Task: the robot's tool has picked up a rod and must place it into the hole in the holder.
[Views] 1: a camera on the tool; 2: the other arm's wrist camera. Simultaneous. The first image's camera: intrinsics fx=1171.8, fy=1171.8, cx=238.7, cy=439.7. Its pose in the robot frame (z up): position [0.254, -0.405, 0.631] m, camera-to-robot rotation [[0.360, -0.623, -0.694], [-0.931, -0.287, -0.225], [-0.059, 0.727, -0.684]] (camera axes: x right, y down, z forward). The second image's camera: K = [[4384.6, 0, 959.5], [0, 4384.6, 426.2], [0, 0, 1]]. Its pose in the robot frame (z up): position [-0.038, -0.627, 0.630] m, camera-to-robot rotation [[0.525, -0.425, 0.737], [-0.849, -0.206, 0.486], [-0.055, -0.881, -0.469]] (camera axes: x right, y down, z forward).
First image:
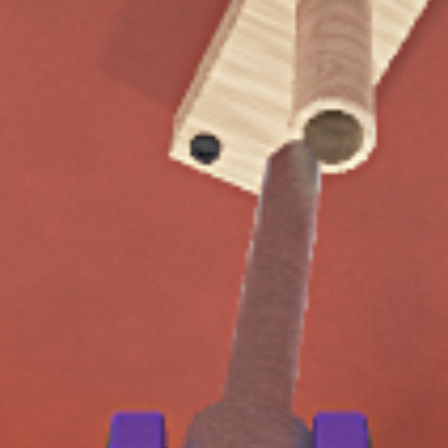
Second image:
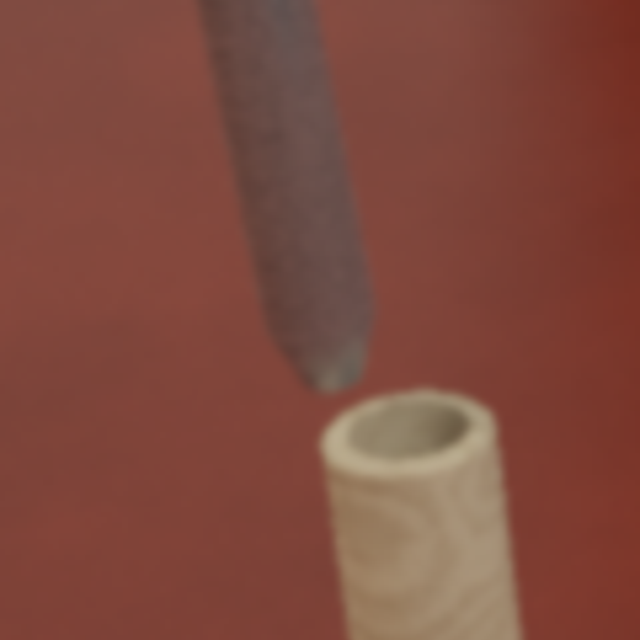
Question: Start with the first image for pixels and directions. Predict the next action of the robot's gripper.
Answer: Swing the rod's rear end 4° right, pivoting on its tip. Shift the rod 5 mm right. Then guide it straight in.
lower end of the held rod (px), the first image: [295, 153]
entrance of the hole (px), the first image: [332, 137]
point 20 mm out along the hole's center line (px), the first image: [331, 222]
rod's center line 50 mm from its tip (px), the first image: [256, 405]
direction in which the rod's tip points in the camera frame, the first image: [0.12, -0.72, 0.68]
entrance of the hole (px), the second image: [408, 430]
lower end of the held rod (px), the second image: [332, 378]
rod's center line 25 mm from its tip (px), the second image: [266, 52]
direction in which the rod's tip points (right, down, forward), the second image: [0.12, 0.88, 0.46]
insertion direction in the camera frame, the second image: [0.06, 0.88, 0.47]
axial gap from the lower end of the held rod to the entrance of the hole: 4 mm
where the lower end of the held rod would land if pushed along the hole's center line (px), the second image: [339, 428]
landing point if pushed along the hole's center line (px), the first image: [296, 137]

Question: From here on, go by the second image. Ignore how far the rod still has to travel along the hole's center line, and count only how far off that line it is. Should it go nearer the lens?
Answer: Yes
